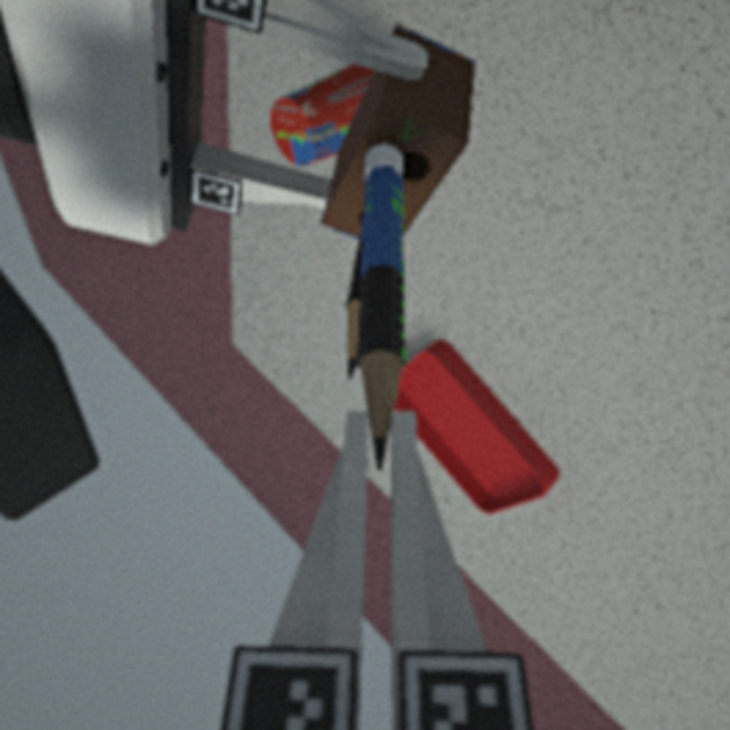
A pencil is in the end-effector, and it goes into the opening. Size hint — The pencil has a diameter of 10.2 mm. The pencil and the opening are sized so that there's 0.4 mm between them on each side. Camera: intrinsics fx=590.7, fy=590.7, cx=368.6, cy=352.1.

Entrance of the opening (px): [410, 168]
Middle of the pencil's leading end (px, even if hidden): [383, 159]
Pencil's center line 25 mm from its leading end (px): [383, 219]
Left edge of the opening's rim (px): [391, 165]
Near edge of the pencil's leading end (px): [385, 146]
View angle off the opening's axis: 42.2 degrees
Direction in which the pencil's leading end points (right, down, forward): [0.02, -0.80, 0.60]
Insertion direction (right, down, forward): [0.14, -0.85, 0.50]
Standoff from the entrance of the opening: 3.4 mm
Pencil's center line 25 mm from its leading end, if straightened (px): [371, 227]
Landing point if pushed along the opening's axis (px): [385, 150]
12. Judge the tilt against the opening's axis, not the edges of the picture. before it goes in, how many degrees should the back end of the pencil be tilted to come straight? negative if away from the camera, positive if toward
-7.2°
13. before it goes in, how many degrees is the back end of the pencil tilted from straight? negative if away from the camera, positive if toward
+7.2°
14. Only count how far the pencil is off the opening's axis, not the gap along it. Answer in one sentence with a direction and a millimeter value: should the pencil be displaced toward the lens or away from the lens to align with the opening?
It should be displaced 5.0 mm away from the lens.
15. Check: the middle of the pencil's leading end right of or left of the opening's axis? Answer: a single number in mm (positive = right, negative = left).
-7.7
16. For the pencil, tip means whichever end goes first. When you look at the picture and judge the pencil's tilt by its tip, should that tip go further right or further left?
The tip should go further right.
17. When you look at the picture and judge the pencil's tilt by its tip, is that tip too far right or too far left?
The tip is too far left.
